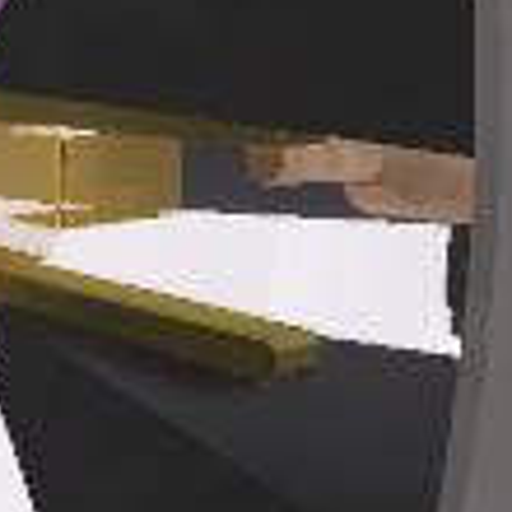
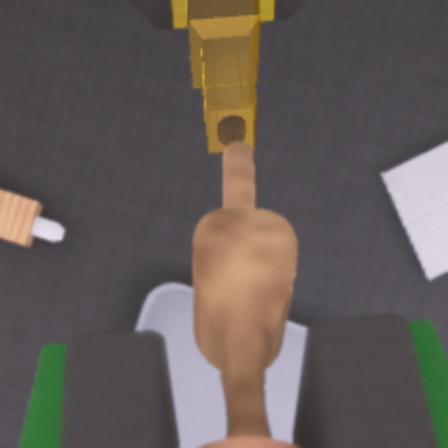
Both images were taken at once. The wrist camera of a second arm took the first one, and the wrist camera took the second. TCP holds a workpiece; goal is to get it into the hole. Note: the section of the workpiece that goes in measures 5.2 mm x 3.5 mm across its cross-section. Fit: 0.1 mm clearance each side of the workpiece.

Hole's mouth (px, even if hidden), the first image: (150, 165)
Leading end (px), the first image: (264, 159)
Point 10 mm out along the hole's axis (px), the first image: (236, 155)
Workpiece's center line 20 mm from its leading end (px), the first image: (431, 155)
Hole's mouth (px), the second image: (231, 131)
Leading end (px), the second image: (237, 158)
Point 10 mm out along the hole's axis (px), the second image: (237, 192)
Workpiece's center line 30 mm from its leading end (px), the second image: (243, 365)
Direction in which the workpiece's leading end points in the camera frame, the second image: [0.02, -0.84, 0.54]
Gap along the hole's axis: 8.7 mm
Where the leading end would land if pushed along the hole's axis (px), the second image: (232, 104)
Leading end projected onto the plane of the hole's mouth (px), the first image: (189, 168)
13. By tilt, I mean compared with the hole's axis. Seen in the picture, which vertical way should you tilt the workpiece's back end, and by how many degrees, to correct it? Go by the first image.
Up, 4°
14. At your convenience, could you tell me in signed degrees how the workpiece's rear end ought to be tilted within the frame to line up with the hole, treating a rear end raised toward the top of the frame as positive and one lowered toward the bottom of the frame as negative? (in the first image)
+4°
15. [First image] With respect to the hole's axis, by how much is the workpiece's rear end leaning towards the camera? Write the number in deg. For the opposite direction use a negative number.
8
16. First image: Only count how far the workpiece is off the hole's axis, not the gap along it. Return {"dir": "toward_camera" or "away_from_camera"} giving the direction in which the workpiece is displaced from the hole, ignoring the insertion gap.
{"dir": "toward_camera"}
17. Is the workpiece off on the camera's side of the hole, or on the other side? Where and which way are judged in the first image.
the camera's side
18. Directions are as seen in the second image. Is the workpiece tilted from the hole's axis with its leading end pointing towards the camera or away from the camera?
Away
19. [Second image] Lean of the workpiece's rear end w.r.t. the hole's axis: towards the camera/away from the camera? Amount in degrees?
Towards, 9°
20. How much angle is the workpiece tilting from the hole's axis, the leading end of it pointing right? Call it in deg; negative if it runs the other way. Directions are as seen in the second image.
2
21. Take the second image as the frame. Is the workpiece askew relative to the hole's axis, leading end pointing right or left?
Right
